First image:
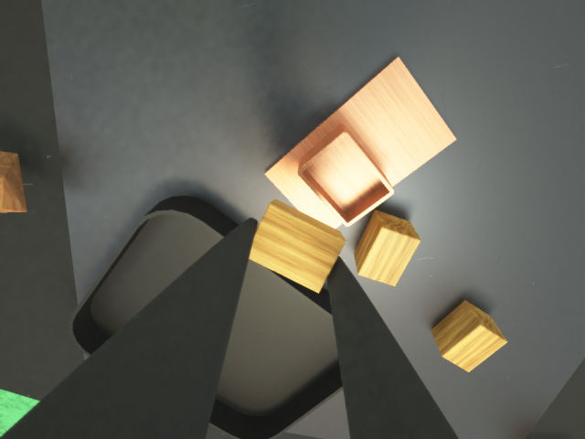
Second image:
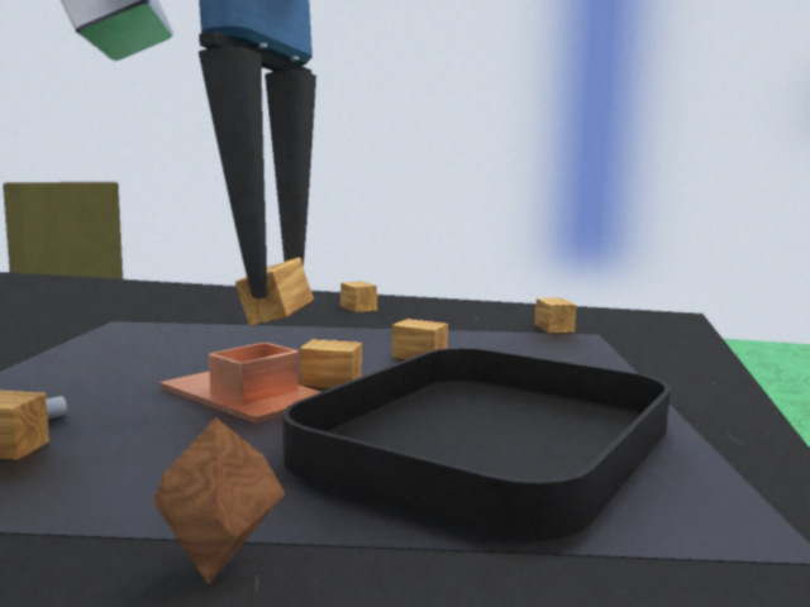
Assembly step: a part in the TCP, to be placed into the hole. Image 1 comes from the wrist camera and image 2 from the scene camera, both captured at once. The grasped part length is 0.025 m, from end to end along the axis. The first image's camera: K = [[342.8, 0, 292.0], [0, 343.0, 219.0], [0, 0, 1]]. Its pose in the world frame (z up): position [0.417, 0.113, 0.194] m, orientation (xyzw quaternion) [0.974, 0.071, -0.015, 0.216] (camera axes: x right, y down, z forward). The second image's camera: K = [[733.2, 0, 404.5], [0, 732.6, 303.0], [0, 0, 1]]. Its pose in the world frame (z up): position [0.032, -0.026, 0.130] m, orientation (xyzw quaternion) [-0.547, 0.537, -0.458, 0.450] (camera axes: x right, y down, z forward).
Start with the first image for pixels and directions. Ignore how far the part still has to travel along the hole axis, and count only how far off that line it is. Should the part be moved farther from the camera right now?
No

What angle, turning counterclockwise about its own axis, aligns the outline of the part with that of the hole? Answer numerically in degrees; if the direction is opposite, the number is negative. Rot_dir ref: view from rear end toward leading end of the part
-23

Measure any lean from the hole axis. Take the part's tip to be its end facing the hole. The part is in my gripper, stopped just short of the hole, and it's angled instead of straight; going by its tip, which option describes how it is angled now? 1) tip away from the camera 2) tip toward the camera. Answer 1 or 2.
1

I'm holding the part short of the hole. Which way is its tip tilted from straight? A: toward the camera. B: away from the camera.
B

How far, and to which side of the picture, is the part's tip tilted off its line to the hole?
3° to the left

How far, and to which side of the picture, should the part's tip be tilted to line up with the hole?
3° to the right
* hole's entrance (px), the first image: [346, 182]
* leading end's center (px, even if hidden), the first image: [296, 237]
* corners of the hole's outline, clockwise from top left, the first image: [301, 172], [344, 136], [390, 192], [347, 223]
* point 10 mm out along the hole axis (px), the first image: [348, 189]
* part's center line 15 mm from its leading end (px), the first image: [295, 243]
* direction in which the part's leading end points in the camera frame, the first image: [0.04, -0.12, 0.99]
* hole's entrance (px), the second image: [253, 352]
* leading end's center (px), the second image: [282, 312]
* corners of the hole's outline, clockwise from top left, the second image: [212, 353], [264, 343], [294, 350], [242, 362]
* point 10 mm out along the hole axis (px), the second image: [253, 335]
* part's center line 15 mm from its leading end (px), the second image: [273, 286]
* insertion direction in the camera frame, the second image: [-0.02, 0.98, 0.17]
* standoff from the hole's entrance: 27.6 mm
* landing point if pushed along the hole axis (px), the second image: [283, 362]
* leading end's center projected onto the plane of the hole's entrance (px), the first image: [298, 213]
